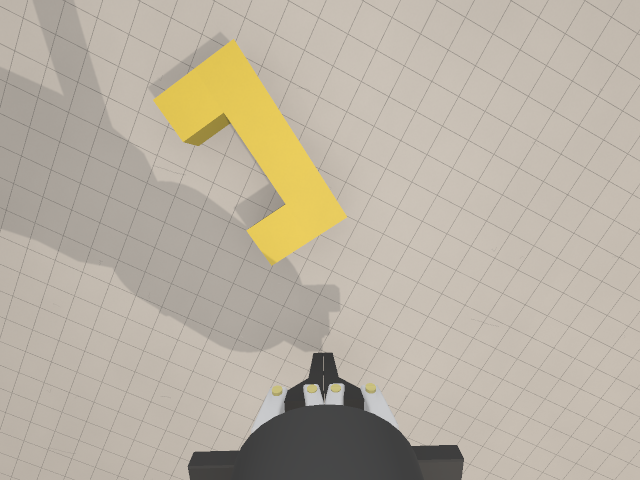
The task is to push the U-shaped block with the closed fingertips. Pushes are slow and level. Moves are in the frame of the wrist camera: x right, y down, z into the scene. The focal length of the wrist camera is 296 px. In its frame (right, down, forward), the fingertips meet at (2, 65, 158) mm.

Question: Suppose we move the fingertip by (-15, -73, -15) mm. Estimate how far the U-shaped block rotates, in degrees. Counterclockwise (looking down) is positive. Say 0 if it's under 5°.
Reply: 0

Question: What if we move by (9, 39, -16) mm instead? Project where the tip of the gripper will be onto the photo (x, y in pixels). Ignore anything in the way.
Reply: (342, 455)

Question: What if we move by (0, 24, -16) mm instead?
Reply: (323, 424)

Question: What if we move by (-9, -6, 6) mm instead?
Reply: (307, 346)

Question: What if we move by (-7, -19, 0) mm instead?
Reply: (310, 325)
